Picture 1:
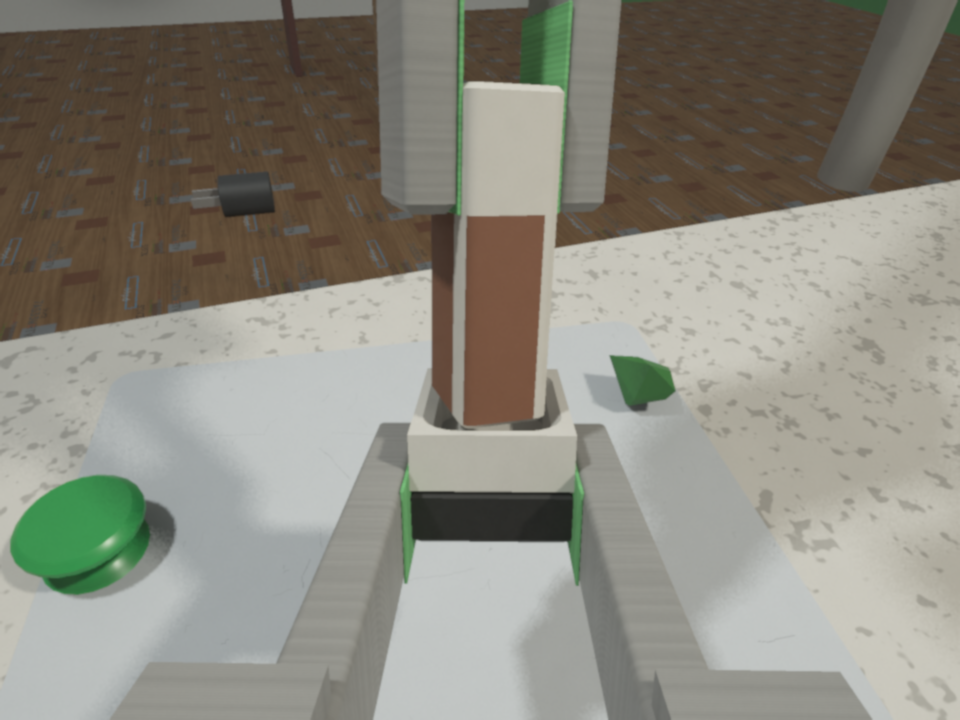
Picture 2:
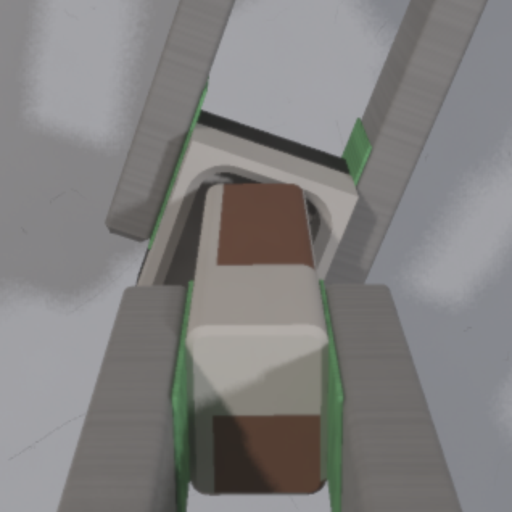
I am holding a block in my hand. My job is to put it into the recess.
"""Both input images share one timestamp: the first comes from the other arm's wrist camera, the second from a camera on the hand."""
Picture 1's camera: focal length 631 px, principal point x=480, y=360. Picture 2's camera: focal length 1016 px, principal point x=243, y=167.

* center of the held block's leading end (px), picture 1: x=485, y=402
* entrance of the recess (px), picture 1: x=492, y=397
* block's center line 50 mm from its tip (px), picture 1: x=492, y=147
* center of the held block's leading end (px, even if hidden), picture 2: x=255, y=245
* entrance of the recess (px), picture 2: x=240, y=261
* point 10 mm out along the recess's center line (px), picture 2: x=240, y=284
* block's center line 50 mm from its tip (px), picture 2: x=257, y=378
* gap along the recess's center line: 0.6 mm
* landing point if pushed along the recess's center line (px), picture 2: x=255, y=244
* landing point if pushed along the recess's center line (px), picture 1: x=485, y=404
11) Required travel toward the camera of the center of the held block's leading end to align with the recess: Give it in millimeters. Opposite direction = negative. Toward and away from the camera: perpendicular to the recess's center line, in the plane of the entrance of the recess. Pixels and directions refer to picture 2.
-3.3
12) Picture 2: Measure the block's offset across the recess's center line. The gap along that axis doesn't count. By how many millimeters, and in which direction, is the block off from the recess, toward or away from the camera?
3.3 mm toward the camera
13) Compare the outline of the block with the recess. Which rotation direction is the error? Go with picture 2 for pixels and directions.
Counterclockwise
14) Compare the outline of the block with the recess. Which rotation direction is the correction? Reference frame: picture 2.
Clockwise
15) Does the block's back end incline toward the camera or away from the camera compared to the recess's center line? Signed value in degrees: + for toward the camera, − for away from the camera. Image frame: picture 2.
+1.7
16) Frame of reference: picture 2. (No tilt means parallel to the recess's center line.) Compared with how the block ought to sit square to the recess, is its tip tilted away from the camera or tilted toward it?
Away from the camera
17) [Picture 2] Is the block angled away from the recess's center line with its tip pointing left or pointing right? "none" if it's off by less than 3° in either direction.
none
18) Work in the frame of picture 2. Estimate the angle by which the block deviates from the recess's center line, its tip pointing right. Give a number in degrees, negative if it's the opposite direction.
+0.9
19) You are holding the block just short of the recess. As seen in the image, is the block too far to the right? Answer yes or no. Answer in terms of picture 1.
No
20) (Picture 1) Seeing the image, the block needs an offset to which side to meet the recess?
The right
